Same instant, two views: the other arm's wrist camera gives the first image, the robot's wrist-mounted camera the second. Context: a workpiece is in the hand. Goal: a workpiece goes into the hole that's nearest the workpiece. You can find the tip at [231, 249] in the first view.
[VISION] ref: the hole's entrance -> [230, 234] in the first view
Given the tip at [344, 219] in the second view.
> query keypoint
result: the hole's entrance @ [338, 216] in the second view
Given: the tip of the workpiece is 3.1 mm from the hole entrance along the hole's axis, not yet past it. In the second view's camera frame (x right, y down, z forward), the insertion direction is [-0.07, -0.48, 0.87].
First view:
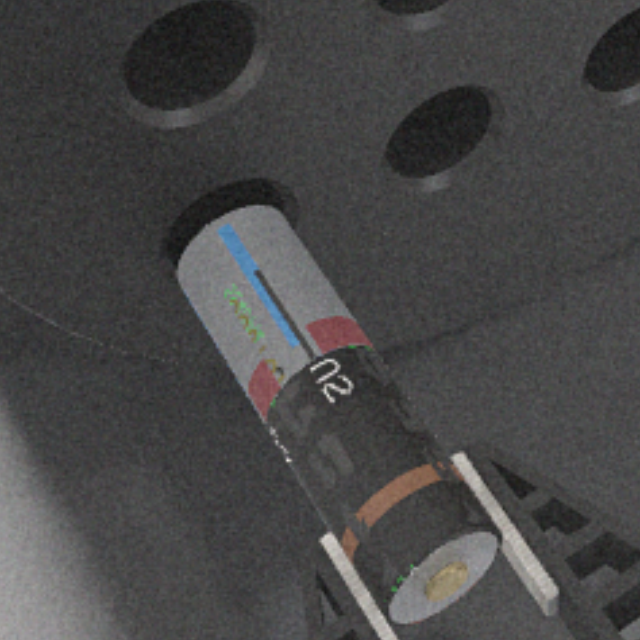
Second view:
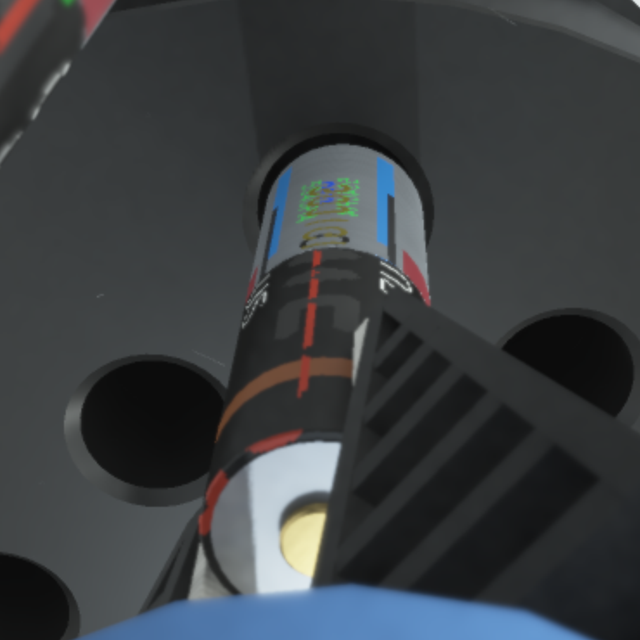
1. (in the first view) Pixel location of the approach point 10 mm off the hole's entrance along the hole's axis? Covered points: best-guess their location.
[252, 275]

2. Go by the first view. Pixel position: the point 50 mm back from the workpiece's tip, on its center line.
[376, 472]

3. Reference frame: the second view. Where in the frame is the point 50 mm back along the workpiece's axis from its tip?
[331, 413]

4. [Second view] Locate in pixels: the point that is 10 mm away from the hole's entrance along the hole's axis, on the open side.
[341, 244]

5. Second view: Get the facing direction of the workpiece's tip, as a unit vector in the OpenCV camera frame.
[0.00, -0.51, 0.86]

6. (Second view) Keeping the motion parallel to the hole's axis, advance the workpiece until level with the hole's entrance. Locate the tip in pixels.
[343, 211]

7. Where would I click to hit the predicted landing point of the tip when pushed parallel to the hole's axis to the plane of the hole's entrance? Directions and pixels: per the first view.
[224, 237]

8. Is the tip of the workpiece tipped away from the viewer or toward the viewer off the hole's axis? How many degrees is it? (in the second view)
Toward, 1°

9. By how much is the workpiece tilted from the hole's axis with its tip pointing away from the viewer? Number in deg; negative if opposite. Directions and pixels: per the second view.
-1

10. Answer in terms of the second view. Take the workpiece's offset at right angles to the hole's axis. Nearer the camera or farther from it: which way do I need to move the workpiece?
Farther from it.

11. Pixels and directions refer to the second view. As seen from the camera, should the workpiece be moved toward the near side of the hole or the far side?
far

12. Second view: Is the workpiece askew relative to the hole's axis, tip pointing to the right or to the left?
Right

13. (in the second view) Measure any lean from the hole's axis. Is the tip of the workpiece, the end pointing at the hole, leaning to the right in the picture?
Yes

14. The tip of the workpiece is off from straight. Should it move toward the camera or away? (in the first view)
away

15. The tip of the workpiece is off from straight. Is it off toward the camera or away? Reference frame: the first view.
toward
